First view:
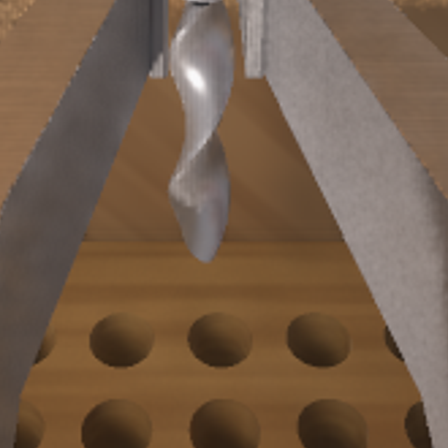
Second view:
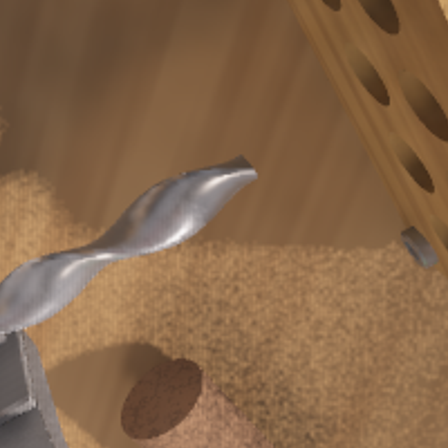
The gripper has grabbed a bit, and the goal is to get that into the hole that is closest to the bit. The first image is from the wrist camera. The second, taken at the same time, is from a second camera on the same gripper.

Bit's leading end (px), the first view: [198, 239]
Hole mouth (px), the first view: [220, 339]
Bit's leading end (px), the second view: [248, 166]
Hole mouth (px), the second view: [366, 74]
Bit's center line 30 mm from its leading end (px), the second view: [54, 279]
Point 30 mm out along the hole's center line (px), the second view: [152, 202]
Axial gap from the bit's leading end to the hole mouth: 1.72 cm
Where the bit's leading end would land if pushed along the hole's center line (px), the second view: [373, 93]
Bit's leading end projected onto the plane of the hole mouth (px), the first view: [197, 332]
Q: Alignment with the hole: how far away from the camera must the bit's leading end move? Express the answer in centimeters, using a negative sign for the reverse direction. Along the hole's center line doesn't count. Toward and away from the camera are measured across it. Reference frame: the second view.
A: -0.26
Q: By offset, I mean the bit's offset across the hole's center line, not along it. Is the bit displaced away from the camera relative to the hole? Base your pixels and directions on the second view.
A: Yes
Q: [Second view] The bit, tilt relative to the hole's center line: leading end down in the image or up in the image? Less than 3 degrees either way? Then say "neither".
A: neither
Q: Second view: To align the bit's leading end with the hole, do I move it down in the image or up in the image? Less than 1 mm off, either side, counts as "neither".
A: Up
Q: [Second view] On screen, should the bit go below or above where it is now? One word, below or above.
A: above
